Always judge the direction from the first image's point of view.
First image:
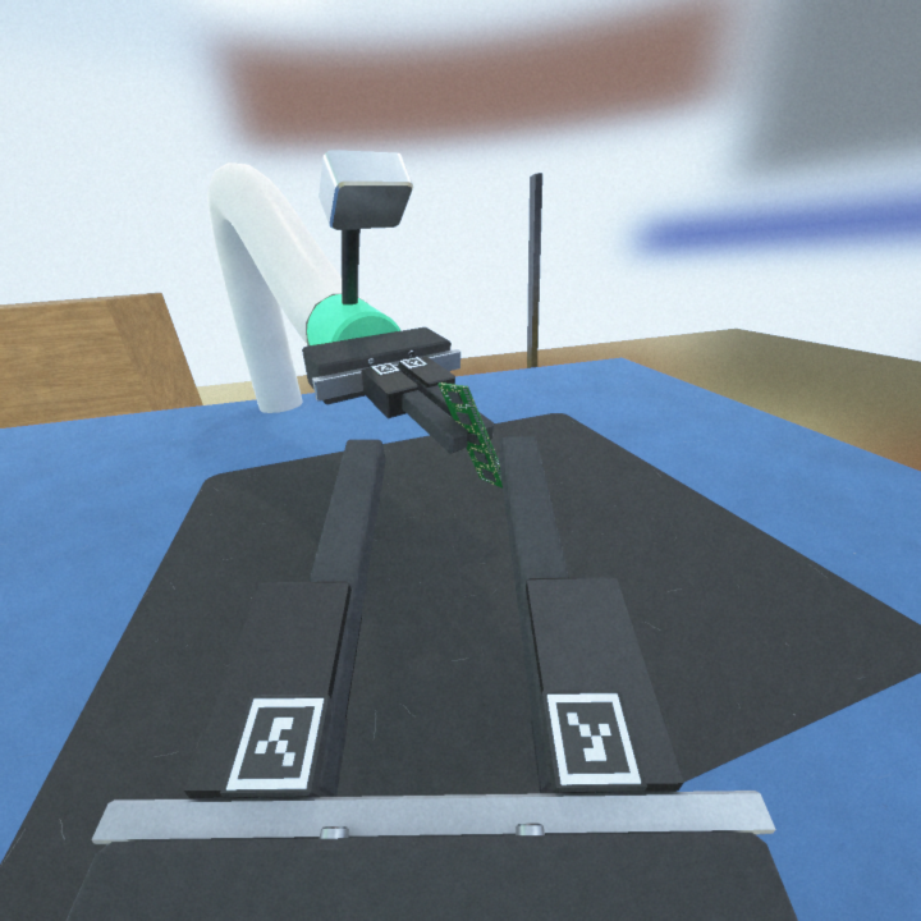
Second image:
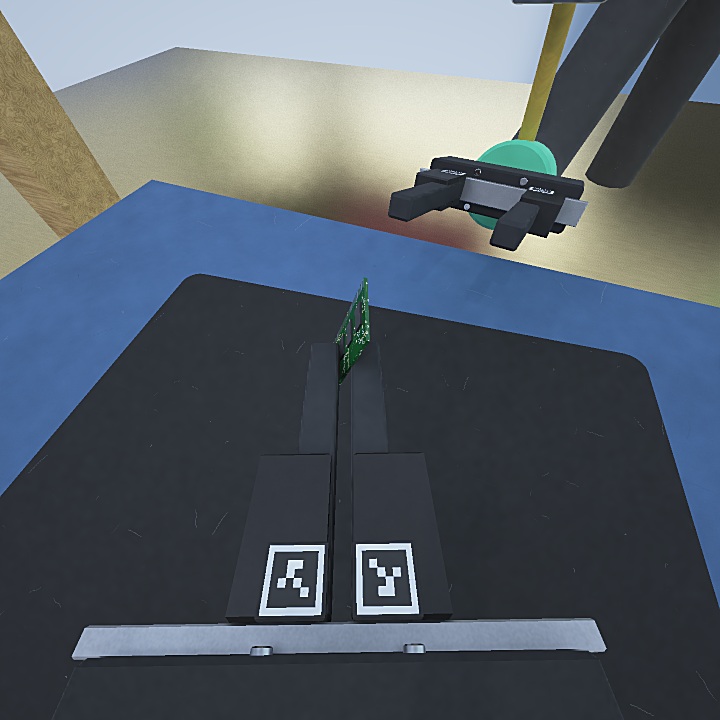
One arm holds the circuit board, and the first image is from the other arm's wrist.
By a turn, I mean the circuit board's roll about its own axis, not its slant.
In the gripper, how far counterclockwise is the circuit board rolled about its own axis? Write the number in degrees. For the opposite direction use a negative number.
17
